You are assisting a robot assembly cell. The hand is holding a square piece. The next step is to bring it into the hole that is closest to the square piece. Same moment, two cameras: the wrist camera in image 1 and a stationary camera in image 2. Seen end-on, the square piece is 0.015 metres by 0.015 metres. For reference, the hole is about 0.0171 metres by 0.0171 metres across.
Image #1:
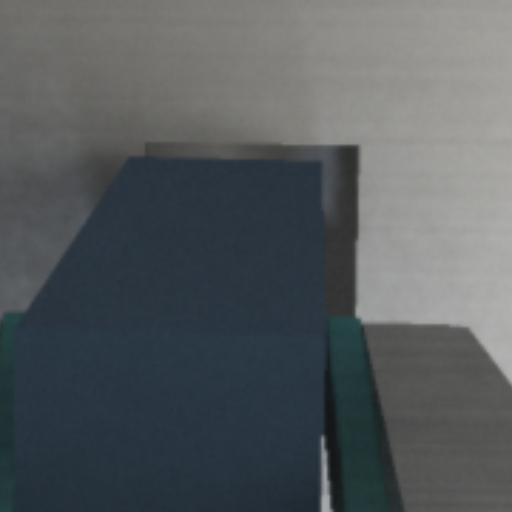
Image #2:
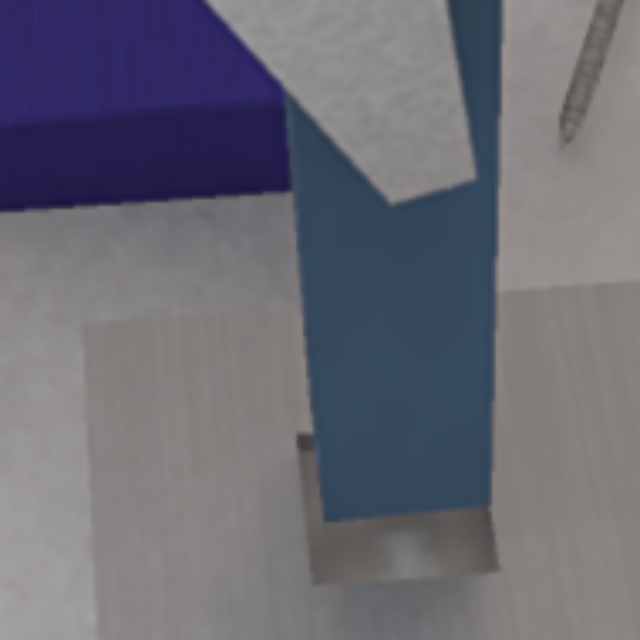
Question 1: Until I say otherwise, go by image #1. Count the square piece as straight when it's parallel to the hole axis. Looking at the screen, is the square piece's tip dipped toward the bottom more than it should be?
No
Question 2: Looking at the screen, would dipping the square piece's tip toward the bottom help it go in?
Yes
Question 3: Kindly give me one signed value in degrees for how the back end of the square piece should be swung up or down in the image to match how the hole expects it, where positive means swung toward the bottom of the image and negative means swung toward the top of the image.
-3°
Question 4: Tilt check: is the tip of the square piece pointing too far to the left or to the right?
right
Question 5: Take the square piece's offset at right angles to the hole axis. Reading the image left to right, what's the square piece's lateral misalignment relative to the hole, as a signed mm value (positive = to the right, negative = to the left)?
-2.2 mm
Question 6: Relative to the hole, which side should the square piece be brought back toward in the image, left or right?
Right
